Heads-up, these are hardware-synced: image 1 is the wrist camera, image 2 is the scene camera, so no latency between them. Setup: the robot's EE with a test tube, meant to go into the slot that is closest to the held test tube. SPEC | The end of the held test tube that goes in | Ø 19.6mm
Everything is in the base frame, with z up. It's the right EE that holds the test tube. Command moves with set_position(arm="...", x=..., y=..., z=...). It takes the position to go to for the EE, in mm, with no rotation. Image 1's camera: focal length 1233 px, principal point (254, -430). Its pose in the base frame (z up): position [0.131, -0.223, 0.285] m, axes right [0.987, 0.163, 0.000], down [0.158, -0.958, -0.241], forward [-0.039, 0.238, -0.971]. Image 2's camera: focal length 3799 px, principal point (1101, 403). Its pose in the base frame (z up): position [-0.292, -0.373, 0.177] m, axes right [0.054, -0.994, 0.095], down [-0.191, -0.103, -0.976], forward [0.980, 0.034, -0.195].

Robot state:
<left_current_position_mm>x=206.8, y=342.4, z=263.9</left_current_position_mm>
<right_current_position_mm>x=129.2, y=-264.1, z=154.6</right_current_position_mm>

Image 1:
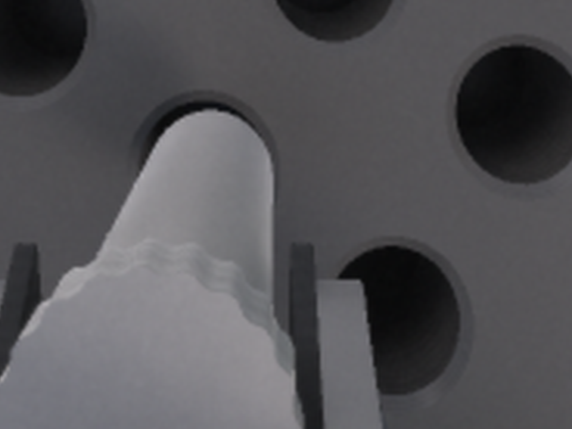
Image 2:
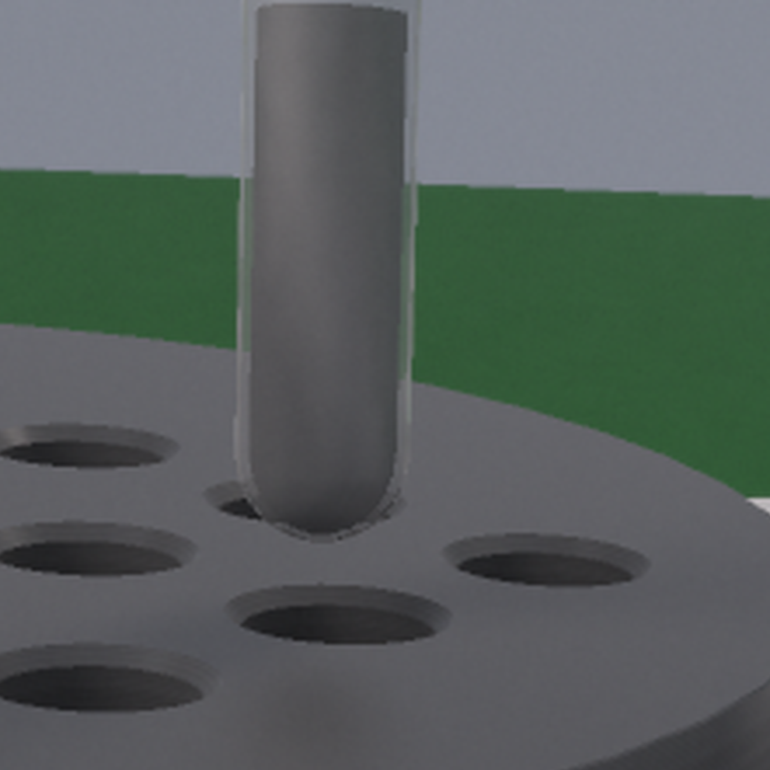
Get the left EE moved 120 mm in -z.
set_position(arm="left", x=206.8, y=342.4, z=143.9)
